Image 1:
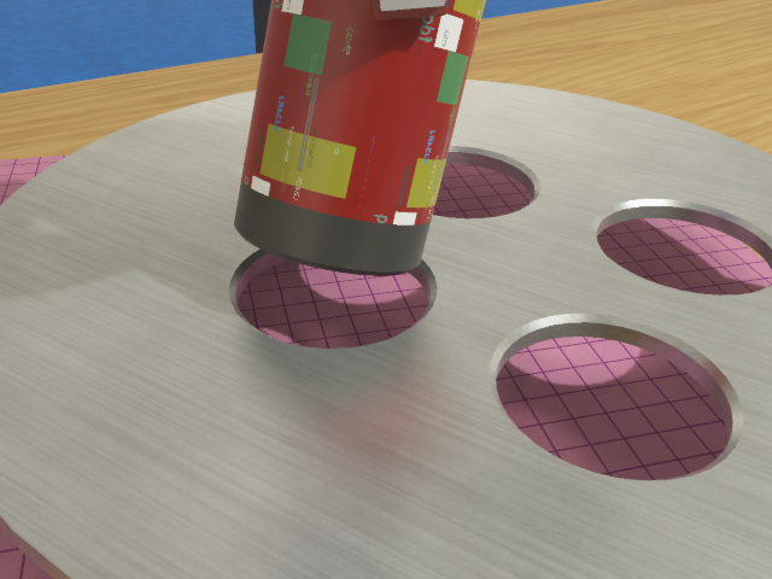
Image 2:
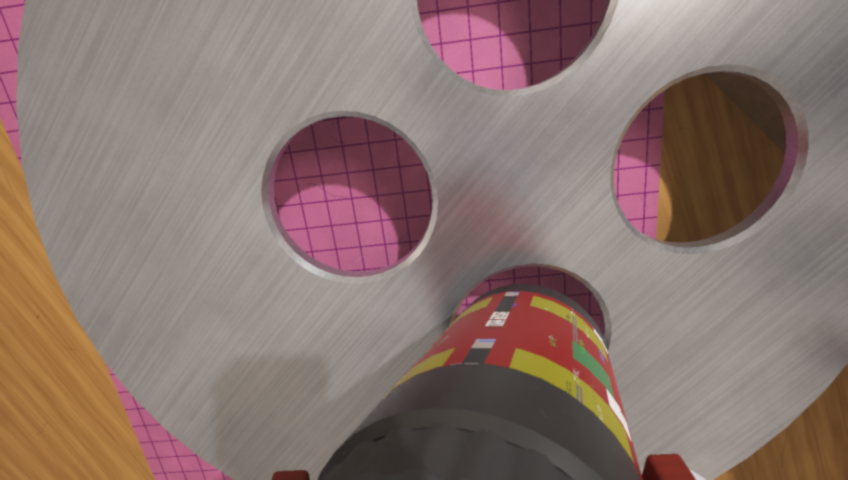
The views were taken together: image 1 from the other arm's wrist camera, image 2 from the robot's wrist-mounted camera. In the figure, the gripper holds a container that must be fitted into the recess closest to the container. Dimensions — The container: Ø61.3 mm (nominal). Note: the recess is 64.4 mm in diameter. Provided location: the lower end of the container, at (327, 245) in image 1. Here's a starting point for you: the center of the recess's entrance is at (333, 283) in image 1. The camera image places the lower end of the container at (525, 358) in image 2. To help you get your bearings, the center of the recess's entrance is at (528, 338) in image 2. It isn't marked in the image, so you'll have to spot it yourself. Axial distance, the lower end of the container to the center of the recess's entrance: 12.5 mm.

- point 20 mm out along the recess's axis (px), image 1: (333, 230)
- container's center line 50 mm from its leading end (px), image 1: (360, 90)
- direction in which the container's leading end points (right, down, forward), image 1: [-0.22, 0.93, 0.28]
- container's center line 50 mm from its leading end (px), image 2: (510, 419)
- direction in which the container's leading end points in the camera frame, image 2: [0.31, -0.09, 0.95]
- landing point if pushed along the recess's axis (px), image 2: (520, 341)
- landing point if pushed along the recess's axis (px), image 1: (328, 277)
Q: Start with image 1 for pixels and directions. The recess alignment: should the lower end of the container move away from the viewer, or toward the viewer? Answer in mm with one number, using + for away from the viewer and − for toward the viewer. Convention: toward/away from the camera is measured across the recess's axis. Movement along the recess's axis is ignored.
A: -3.3
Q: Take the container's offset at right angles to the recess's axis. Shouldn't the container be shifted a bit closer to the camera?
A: Yes
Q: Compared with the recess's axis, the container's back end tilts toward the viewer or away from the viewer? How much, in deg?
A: away, 17°
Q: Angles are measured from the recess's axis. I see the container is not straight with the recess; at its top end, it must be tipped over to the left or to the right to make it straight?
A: It must be tipped to the left.
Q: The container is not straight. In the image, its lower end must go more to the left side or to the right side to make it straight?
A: right
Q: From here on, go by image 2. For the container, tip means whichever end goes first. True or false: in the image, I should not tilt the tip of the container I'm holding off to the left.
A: False
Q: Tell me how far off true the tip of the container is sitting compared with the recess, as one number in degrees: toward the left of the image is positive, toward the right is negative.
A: -10°
